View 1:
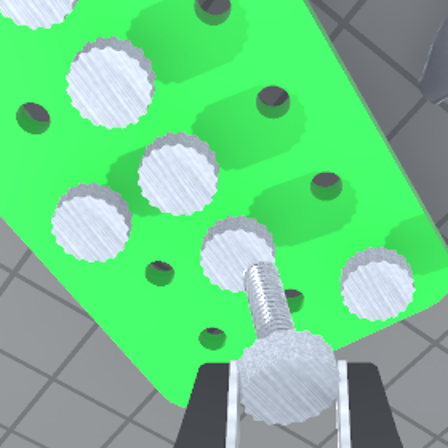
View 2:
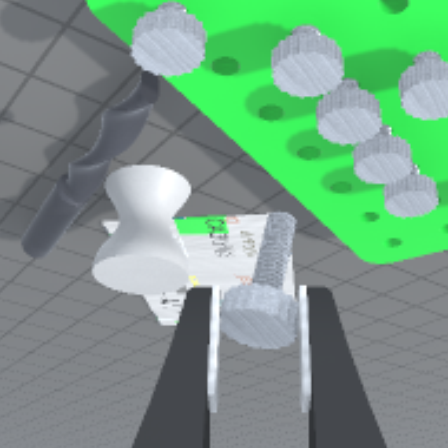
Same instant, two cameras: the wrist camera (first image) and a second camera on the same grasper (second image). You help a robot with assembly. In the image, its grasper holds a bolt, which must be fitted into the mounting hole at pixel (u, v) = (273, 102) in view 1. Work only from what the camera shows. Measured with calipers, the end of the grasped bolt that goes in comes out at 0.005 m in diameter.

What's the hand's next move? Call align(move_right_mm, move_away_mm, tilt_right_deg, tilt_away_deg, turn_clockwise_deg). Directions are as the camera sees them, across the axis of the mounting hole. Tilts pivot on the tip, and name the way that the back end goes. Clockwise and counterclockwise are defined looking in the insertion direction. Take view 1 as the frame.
align(0.9, -11.1, -12, -8, 0)
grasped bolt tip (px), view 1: [260, 273]
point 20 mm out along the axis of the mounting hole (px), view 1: [271, 161]
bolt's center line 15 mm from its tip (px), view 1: [282, 355]
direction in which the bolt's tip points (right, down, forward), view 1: [-0.20, -0.70, 0.68]
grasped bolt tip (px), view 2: [282, 220]
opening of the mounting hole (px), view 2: [270, 113]
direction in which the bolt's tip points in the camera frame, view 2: [0.20, -0.81, 0.55]
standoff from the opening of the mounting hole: 30.5 mm
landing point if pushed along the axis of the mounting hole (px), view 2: [279, 77]
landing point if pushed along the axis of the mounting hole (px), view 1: [264, 168]
